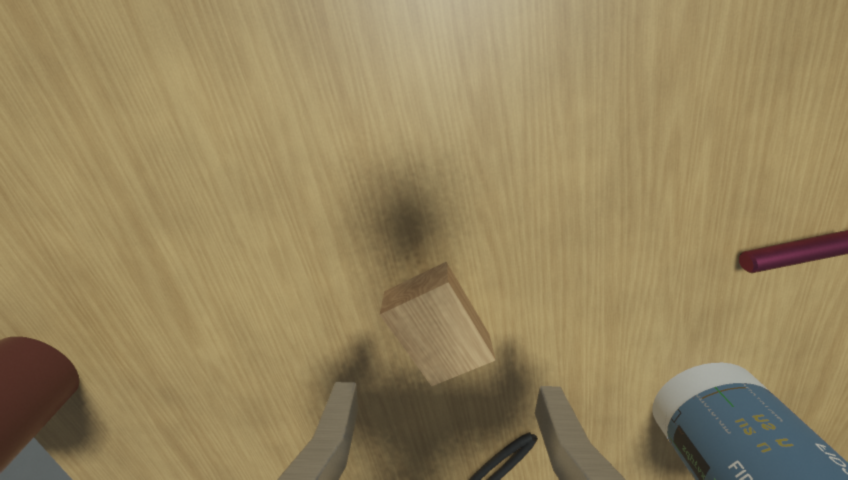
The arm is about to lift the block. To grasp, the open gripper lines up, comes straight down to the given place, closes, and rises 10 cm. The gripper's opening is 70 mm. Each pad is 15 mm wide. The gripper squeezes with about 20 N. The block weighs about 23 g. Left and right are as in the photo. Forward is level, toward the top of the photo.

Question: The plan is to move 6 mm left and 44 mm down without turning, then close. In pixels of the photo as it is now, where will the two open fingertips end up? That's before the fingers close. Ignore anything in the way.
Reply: [360, 326] and [500, 328]

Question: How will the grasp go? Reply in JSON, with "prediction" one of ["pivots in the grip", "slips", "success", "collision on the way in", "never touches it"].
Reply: {"prediction": "success"}
